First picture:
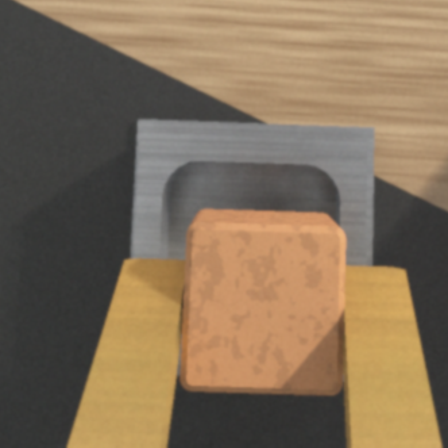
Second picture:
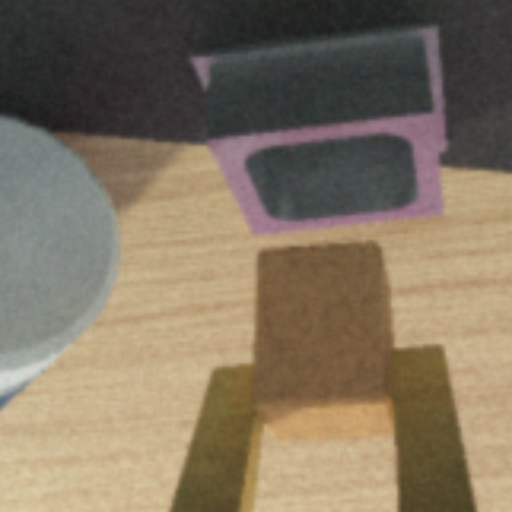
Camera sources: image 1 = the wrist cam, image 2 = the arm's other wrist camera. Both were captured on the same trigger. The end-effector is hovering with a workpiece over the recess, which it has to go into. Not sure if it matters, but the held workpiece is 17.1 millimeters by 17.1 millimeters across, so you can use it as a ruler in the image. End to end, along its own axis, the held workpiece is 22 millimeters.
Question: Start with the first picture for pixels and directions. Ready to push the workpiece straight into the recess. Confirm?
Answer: Yes. It's lined up and straight, so slide it straight in.
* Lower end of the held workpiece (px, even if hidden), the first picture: (261, 281)
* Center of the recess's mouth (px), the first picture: (249, 254)
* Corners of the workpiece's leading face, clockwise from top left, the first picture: (200, 214), (325, 218), (322, 350), (195, 346)
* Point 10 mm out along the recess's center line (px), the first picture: (247, 262)
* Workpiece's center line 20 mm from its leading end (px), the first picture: (263, 306)
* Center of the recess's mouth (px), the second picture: (335, 180)
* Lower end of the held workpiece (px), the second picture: (325, 268)
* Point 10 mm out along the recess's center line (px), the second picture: (339, 240)
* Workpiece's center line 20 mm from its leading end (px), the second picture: (328, 411)
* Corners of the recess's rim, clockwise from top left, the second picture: (237, 150), (410, 129), (421, 207), (270, 224)
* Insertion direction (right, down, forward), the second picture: [-0.06, -0.82, 0.57]
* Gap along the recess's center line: 14.8 mm
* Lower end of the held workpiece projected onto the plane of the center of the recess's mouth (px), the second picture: (320, 176)
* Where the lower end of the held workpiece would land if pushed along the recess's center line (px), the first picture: (263, 268)
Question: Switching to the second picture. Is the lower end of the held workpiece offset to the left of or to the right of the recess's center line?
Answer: Left
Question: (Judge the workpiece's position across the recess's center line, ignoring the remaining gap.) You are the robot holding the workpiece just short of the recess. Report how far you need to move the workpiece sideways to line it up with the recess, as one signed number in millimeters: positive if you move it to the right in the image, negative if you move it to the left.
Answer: +2.2 mm
